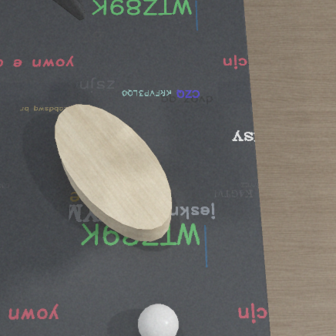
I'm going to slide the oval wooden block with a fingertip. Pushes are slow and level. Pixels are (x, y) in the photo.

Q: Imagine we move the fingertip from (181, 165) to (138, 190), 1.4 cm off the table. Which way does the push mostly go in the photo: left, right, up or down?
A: left

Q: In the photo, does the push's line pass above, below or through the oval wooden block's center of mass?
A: Below it

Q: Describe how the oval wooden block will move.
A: It slides, and turns clockwise by about 25° (seen from above).
